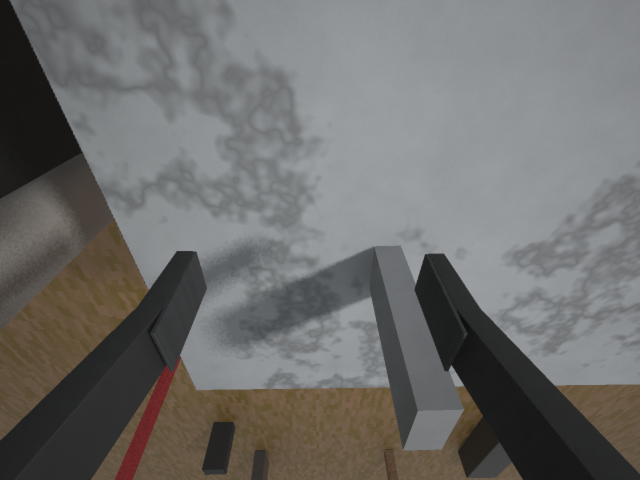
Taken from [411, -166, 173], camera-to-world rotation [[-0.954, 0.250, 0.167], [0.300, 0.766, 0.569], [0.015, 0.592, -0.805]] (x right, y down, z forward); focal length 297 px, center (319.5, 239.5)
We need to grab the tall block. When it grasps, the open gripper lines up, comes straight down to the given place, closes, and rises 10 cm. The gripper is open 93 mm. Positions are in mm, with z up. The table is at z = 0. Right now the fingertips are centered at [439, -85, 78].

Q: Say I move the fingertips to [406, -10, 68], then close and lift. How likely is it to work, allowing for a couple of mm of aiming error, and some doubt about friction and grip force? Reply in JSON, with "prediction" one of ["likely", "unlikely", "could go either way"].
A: {"prediction": "likely"}

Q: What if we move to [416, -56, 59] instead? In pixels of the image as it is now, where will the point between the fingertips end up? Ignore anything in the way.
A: [370, 274]

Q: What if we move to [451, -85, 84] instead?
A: [284, 287]
